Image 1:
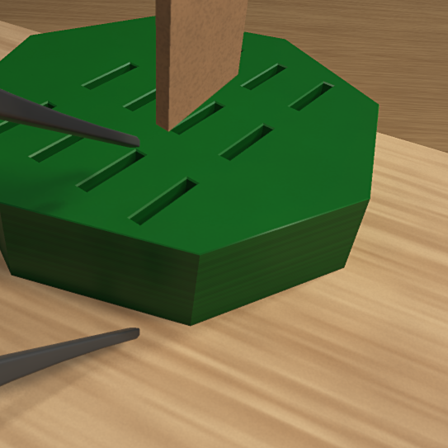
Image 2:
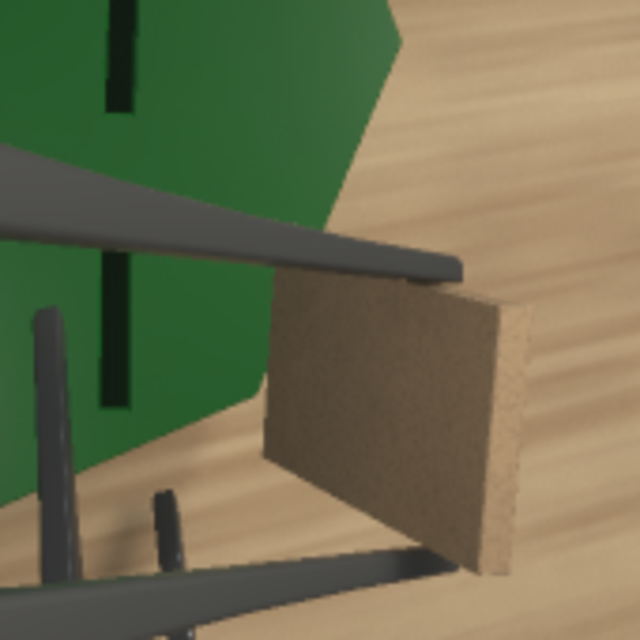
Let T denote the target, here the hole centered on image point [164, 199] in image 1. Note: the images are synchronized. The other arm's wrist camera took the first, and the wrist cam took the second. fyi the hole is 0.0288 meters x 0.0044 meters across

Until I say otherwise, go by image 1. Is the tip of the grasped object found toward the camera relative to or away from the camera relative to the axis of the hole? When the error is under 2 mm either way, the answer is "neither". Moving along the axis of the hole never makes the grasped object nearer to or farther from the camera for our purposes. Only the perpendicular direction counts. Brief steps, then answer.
Leading end at (198,98), hole at (164,199)
Gap along the axis ≈ 45.3 mm
Pushed straight in, it lands at (184,230)
Its miss has a component of 28.8 px toward the camera
Scale that way ≈ 2.06 px/mm
Offset = 28.8 / 2.06 = 14.0 mm
Answer: toward

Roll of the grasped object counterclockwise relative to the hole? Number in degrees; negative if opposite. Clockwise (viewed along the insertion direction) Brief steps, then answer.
Across its leading end, its midline runs from (192,95) to (204,102)
Matched to the hole, that would run from (192,95) to (204,102)
So it's rolled about 0°
Answer: 0

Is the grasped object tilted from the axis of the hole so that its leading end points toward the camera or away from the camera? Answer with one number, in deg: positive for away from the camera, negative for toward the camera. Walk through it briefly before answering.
If it were straight, the grasped object would be seen about 61° from end-on
It's seen about 49° from end-on
Its tail end leans 61 - 49 = 12° toward the camera, so its leading end points away from the camera
Answer: +12

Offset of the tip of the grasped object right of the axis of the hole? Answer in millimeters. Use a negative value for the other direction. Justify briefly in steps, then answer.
Leading end at (198,98), hole at (164,199)
Gap along the axis ≈ 45.3 mm
Pushed straight in, it lands at (184,230)
Its miss has a component of 22.5 px right
Scale that way ≈ 3.17 px/mm
Offset = 22.5 / 3.17 = 7.1 mm
Answer: +7.1

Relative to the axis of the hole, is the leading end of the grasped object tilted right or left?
right

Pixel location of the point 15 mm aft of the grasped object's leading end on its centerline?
(202,49)

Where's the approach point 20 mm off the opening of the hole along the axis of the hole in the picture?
(168,148)

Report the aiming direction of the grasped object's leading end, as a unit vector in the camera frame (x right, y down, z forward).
[-0.01, 0.58, 0.81]

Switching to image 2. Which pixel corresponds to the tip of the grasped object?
(281,354)

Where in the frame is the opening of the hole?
(115,318)

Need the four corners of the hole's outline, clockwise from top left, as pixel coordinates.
(102,228), (129,229), (128,409), (101,408)

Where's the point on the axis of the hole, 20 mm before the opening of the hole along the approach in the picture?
(141,311)

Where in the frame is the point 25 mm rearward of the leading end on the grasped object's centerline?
(358,385)

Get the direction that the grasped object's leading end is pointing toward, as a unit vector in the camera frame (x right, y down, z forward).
[-0.51, -0.18, 0.84]

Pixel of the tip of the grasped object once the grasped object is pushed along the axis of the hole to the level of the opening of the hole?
(199,363)

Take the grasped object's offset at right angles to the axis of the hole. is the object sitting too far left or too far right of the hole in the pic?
too far right

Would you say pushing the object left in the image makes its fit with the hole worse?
No
